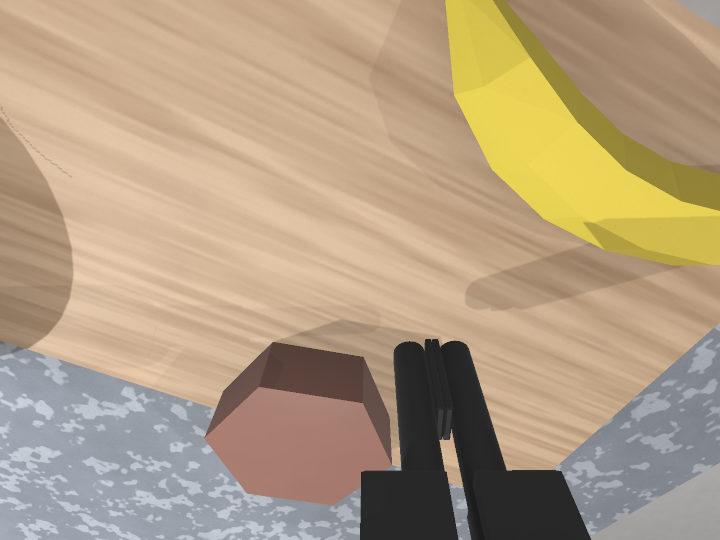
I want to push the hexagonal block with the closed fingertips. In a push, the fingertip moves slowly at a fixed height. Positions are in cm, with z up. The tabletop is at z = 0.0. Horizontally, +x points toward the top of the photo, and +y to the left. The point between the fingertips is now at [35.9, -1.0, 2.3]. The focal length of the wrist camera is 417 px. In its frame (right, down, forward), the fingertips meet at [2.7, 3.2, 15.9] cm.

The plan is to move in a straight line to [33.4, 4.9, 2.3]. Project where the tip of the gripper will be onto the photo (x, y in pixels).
[281, 397]

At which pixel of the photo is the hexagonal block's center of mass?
[304, 426]

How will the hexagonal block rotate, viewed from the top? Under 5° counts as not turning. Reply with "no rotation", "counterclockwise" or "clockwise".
counterclockwise
